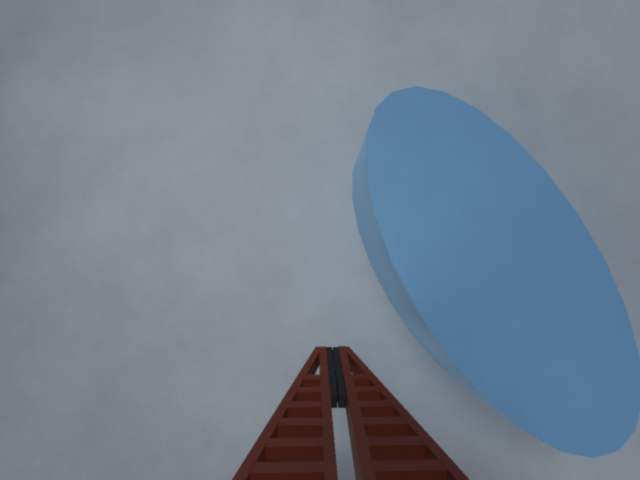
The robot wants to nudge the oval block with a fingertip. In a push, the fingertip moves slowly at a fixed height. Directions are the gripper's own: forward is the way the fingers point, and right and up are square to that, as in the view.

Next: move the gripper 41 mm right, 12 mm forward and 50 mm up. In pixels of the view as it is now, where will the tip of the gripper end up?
[438, 212]

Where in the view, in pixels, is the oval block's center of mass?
[470, 262]

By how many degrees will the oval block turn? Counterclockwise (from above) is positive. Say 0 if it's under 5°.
-27
